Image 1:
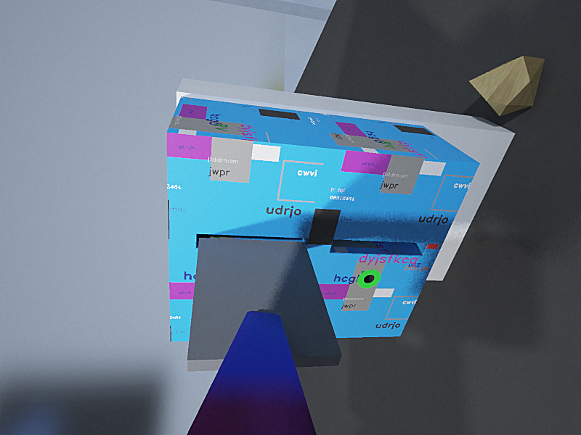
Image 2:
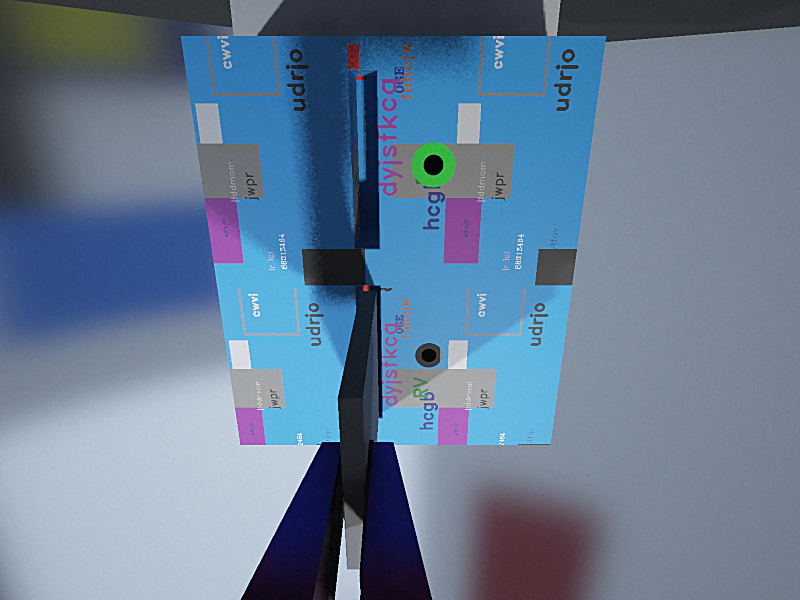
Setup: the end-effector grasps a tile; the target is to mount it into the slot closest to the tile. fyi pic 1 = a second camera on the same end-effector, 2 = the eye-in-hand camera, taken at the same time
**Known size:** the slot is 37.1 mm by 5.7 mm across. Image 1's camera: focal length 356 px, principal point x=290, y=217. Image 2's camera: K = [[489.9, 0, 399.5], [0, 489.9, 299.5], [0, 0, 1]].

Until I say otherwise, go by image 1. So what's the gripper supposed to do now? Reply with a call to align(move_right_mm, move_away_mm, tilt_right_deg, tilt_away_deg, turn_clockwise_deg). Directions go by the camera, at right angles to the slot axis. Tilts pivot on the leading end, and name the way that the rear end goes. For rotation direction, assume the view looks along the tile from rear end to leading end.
align(0.2, -0.1, 0, 0, 0)
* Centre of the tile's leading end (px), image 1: x=253, y=244
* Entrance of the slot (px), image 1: x=253, y=243
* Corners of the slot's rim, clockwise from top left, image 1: x=196, y=234, x=308, y=238, x=305, y=252, x=196, y=248
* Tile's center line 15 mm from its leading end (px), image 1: x=256, y=273
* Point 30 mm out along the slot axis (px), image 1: x=261, y=310
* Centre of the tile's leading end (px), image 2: x=370, y=356
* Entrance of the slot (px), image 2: x=369, y=355
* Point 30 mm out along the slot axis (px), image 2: x=360, y=428
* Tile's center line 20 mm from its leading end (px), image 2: x=364, y=401
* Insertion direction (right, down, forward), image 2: [0.00, -0.37, 0.93]
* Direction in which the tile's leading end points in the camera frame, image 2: [0.00, -0.37, 0.93]
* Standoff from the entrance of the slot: 0.2 mm
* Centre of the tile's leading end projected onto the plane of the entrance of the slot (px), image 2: x=370, y=356
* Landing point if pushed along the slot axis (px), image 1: x=253, y=243
